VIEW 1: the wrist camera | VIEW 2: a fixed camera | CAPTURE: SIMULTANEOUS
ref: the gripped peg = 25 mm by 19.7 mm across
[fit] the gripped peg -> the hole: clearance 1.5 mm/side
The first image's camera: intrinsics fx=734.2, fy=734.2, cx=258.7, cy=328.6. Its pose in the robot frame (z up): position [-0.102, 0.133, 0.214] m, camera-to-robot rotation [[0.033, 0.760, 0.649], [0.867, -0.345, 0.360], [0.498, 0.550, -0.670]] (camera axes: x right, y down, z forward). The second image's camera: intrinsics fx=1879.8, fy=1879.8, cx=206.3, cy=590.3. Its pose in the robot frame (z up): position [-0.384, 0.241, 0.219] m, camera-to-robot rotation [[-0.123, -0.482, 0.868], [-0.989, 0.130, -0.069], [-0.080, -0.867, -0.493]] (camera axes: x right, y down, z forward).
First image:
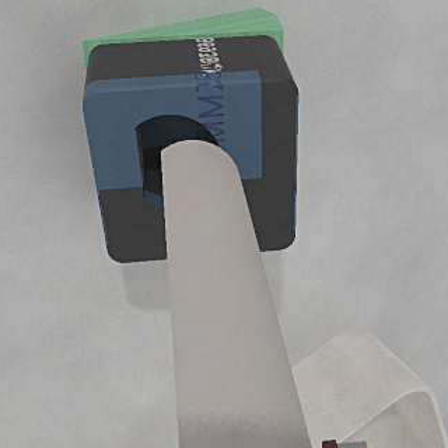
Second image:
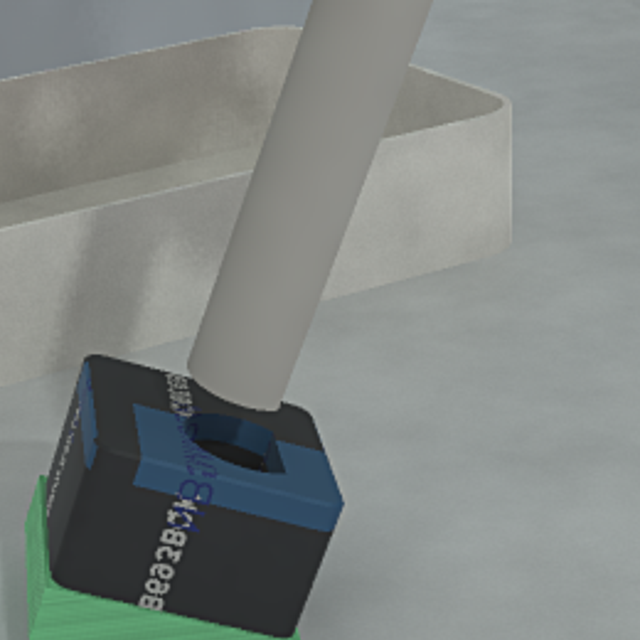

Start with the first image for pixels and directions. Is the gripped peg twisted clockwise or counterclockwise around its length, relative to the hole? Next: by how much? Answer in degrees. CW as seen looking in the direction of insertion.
Counterclockwise, 2°

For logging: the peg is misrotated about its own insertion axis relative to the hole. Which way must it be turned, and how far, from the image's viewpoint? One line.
clockwise 2 degrees

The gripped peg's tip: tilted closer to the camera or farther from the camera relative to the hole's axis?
Farther

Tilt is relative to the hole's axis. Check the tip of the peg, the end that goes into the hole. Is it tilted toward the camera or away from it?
Away from it

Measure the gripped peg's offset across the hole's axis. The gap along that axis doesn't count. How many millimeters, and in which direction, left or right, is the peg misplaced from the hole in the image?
5.1 mm, right

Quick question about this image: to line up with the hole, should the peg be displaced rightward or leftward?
It should be displaced leftward.
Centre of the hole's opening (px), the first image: (171, 163)
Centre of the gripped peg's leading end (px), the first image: (192, 185)
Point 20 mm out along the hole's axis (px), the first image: (174, 199)
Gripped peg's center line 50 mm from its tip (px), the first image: (207, 288)
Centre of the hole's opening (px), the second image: (243, 442)
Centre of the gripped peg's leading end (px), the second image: (241, 381)
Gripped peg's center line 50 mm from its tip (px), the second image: (318, 170)
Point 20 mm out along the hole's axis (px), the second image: (271, 362)
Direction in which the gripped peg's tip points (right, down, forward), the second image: [-0.31, 0.81, 0.49]
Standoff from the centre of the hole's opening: 14.0 mm
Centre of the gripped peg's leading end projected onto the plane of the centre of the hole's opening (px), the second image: (221, 437)
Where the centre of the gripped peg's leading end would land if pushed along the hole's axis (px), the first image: (189, 161)
